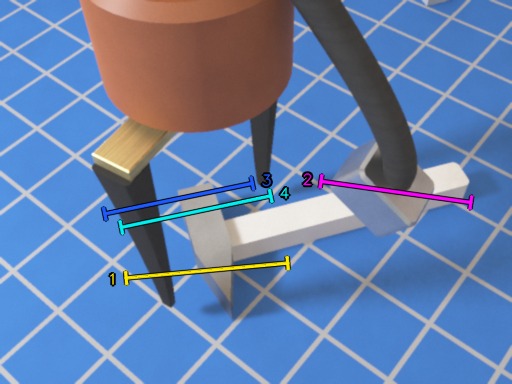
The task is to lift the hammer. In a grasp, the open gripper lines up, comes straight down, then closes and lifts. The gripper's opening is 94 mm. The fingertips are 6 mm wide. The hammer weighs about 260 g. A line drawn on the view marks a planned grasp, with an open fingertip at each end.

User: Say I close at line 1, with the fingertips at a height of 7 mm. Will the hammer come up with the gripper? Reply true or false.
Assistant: true
